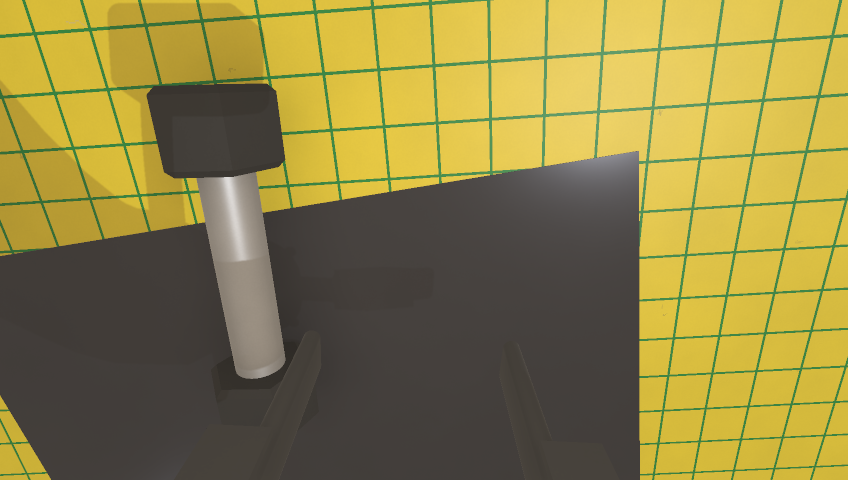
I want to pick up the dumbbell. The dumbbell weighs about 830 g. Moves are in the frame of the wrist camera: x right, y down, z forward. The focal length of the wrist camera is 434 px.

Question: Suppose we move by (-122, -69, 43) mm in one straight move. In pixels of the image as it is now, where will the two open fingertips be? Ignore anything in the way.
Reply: (85, 179) and (227, 188)

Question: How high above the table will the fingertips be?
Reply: 7 mm

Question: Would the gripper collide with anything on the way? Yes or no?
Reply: Yes
